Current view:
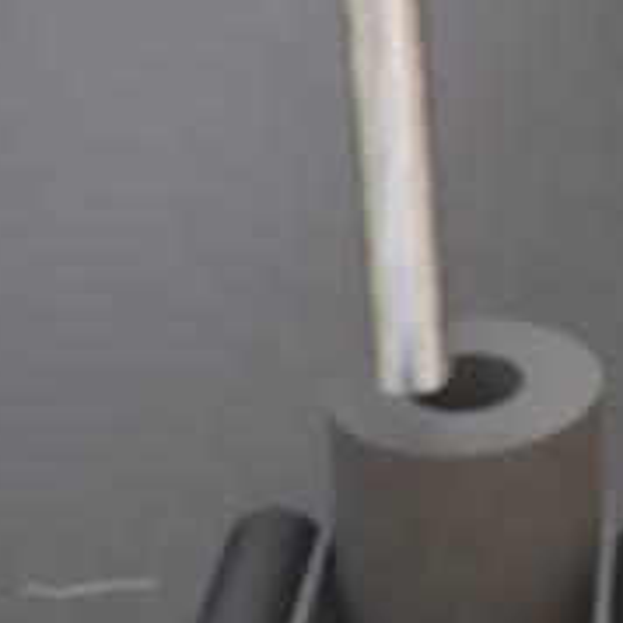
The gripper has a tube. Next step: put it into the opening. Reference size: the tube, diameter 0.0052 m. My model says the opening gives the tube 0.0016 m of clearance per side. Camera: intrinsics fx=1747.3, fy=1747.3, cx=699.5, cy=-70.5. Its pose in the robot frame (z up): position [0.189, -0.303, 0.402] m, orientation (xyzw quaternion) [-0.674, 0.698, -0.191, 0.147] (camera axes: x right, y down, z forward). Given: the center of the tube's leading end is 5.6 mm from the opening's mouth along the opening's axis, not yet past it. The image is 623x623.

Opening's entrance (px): [465, 382]
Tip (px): [411, 374]
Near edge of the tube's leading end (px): [412, 393]
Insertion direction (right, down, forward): [0.00, 0.97, 0.25]
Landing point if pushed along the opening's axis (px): [415, 451]
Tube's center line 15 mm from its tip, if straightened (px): [402, 157]
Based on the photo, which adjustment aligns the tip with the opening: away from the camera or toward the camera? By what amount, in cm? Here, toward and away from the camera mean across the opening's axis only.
0.86 cm away
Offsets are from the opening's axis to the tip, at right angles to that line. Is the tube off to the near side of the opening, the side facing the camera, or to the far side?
near
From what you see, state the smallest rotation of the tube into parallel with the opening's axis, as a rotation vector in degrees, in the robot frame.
[1, -1, -1]
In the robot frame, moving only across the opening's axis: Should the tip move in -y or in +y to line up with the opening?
-y
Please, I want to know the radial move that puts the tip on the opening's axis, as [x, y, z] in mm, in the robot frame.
[6.0, -2.7, -6.6]
